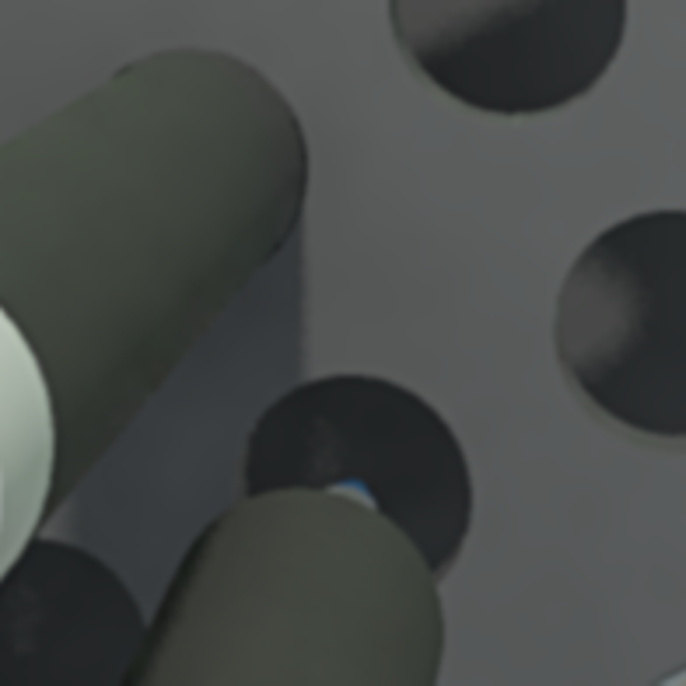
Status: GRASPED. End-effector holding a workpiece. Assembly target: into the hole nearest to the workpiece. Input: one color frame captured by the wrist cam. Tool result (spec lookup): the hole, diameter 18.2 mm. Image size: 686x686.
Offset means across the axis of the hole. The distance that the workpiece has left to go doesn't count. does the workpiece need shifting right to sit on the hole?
no
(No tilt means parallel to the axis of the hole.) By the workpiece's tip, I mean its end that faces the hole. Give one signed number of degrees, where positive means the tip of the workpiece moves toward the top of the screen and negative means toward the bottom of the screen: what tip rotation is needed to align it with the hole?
-4.8
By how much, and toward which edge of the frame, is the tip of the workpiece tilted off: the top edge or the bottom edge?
4.8° toward the top edge
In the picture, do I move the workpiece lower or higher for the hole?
Move it lower in the picture.
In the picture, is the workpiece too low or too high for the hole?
It's too high in the picture.
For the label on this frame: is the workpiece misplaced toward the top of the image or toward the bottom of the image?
Top
